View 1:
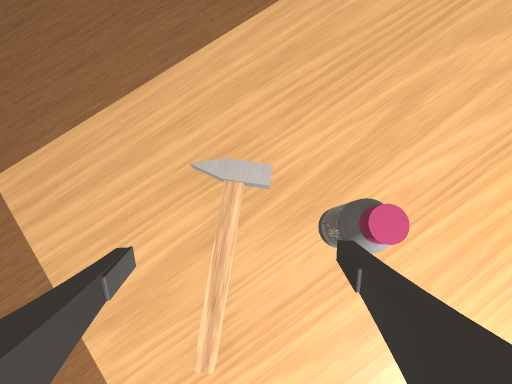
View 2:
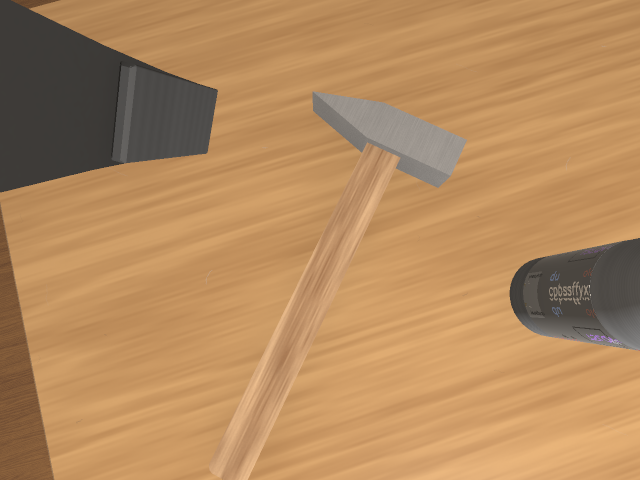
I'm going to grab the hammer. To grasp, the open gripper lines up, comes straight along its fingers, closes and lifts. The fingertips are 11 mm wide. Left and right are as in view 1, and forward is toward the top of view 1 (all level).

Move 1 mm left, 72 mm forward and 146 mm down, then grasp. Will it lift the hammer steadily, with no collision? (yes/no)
yes
